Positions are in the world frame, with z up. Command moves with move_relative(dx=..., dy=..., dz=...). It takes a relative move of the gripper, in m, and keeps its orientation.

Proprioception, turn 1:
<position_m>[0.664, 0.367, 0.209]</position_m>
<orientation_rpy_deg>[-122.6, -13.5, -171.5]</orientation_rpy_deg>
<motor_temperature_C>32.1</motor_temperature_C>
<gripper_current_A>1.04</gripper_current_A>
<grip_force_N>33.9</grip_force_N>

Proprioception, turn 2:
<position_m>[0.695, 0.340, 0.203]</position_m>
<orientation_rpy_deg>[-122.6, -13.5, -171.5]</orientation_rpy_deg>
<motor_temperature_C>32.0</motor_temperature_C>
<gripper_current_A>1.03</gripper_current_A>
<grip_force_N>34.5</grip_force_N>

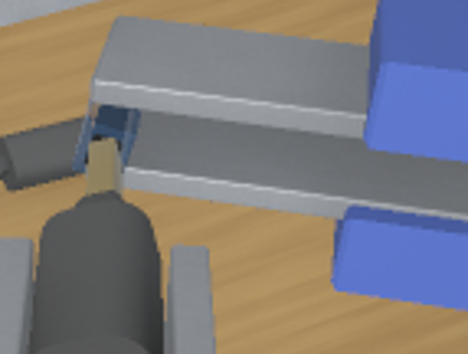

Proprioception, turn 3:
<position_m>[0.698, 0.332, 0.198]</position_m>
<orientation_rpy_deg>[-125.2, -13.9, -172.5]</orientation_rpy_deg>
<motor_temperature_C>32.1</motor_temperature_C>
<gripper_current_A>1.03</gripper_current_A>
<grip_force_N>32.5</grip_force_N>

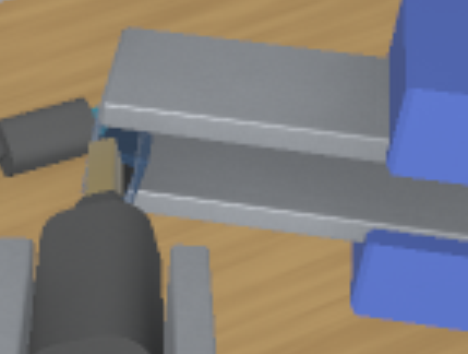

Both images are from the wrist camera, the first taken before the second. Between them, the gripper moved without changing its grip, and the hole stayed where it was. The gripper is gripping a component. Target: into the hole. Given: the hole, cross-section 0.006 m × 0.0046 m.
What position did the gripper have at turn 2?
[0.695, 0.340, 0.203]
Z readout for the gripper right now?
0.198
